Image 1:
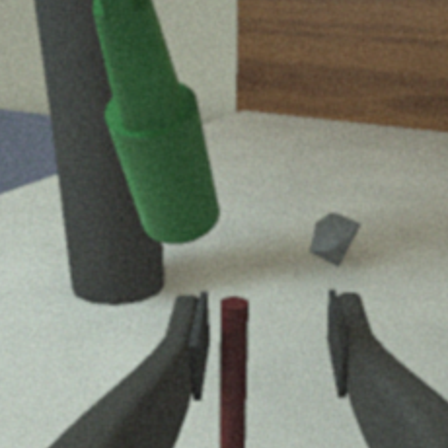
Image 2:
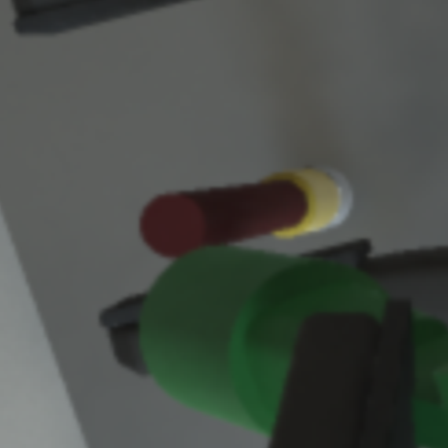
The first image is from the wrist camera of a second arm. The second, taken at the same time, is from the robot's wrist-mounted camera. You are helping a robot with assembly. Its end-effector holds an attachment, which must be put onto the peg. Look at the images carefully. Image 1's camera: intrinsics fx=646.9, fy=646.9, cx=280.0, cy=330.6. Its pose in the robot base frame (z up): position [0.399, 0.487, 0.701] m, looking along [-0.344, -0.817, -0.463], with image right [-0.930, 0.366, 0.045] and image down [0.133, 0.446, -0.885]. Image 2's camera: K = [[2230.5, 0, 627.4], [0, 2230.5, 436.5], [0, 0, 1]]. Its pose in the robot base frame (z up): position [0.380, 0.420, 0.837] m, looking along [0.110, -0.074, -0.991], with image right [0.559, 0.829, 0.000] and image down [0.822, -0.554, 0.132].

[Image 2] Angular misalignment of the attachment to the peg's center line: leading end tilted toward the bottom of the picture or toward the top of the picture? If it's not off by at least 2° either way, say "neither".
neither
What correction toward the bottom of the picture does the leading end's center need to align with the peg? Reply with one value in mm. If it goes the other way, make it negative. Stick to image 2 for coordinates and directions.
-7.2
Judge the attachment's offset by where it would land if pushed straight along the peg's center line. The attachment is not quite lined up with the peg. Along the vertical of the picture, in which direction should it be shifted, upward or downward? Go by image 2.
Upward
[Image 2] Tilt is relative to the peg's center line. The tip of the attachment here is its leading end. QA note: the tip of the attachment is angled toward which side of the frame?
Left
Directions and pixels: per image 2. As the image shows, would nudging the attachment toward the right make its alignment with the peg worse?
Yes
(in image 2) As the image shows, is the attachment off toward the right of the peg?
Yes
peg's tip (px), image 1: (234, 302)
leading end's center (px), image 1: (181, 216)
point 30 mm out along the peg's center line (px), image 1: (236, 136)
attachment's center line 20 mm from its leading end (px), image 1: (153, 114)
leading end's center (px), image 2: (220, 329)
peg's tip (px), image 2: (172, 225)
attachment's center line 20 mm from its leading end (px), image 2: (313, 353)
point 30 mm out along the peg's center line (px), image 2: (85, 242)
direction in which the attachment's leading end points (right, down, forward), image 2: [-0.48, -0.12, 0.87]
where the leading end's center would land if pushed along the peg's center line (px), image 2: (258, 311)
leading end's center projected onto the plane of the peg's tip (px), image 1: (184, 313)
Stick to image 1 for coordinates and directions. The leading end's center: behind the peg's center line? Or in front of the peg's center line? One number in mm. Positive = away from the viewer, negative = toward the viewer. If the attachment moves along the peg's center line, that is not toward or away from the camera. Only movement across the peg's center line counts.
-4.5
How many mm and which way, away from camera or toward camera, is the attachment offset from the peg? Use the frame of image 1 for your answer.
4.5 mm toward the camera.
